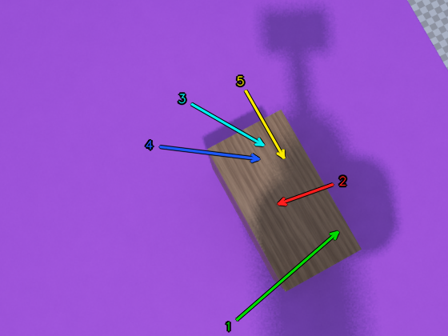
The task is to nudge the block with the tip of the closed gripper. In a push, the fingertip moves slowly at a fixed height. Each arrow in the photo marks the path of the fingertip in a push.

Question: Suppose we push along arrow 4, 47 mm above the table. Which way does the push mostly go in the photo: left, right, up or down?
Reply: right

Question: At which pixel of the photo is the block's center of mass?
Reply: [276, 203]

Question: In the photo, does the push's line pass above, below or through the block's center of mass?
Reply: Above it

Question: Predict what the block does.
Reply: It slides, and turns clockwise by about 30° (seen from above).
